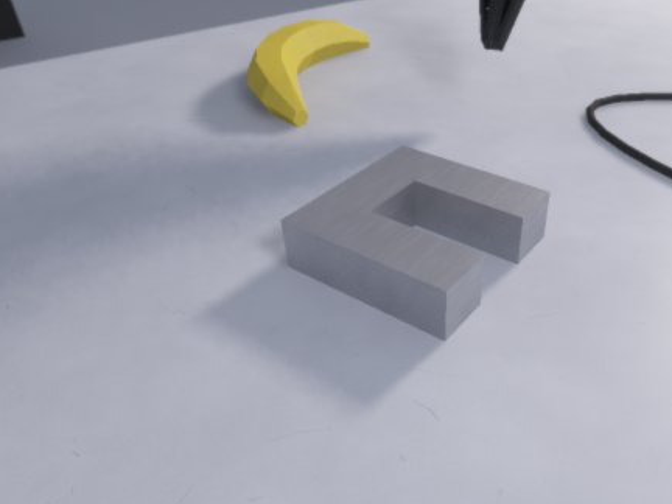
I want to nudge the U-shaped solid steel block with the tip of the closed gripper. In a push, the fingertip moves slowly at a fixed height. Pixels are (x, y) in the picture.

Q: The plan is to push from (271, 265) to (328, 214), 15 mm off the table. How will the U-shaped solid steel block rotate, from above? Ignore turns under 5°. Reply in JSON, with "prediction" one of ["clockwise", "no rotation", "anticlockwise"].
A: {"prediction": "clockwise"}
